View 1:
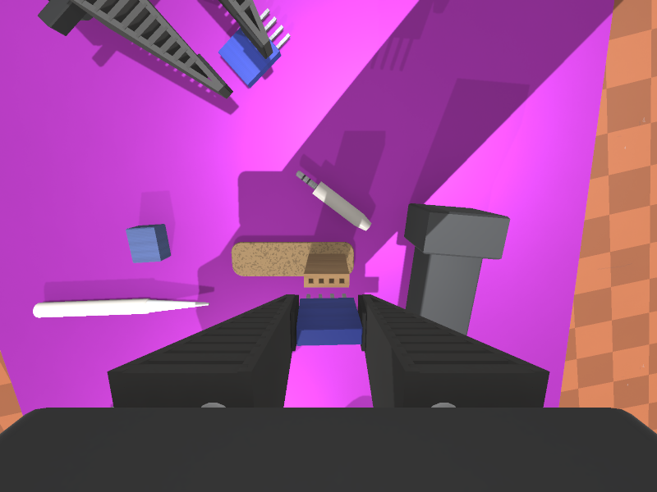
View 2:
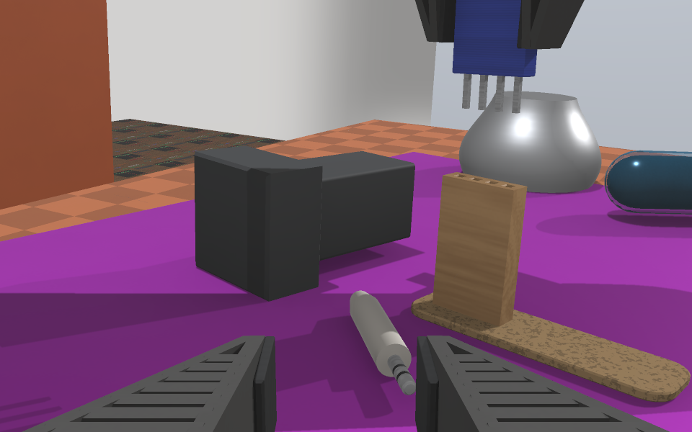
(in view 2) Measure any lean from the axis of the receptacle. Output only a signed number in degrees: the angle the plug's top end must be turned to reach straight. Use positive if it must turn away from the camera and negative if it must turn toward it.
-2
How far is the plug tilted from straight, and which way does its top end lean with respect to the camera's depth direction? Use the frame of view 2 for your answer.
2 degrees, top end away from the camera
